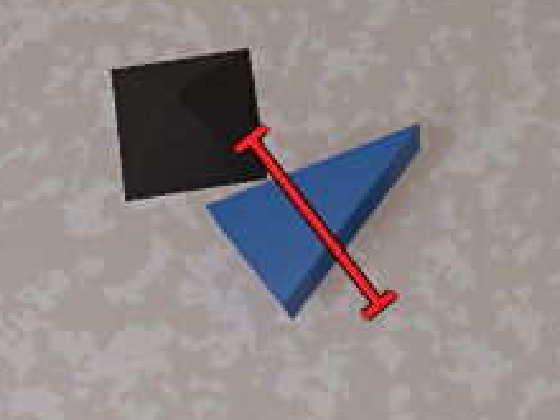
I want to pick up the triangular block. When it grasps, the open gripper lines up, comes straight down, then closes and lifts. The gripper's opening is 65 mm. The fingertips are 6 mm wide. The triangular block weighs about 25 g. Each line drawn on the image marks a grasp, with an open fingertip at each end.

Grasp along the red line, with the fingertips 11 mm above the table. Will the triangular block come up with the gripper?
Yes.
